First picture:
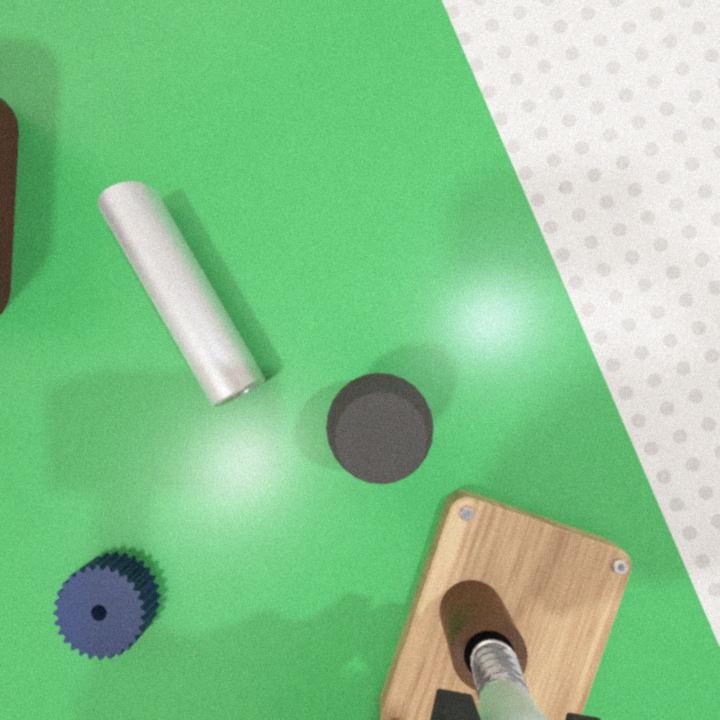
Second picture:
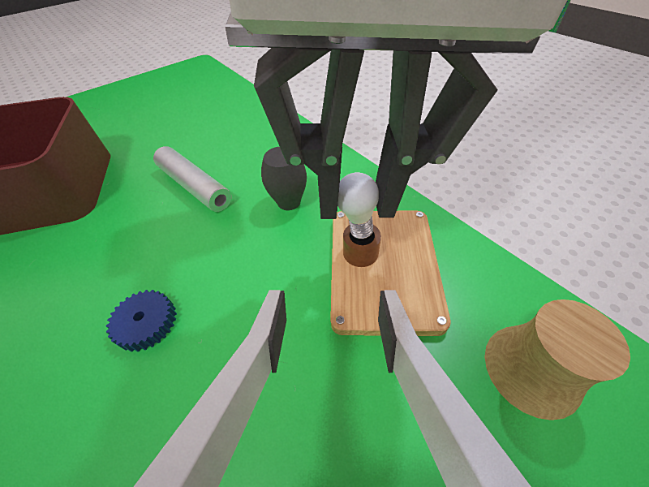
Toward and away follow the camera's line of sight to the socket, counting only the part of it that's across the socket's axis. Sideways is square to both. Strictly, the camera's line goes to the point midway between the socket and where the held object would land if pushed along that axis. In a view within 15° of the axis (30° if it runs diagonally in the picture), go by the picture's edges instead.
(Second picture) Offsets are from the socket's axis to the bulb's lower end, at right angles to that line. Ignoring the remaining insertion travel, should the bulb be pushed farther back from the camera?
No.

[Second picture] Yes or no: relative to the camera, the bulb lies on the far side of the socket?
Yes

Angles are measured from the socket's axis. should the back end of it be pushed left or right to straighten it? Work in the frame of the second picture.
right

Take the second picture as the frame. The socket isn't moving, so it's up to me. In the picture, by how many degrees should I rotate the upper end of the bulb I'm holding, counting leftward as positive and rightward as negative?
-8°
